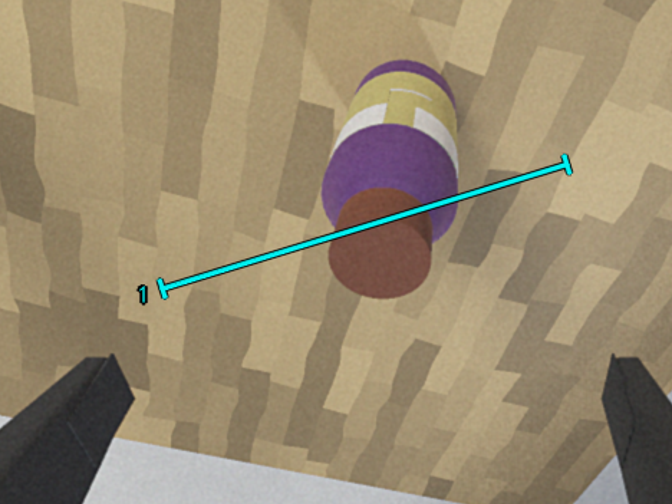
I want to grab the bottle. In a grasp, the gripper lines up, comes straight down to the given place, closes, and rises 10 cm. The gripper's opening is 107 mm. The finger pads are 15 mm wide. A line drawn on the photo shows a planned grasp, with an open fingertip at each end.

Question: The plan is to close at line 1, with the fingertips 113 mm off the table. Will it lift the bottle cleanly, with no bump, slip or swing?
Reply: No
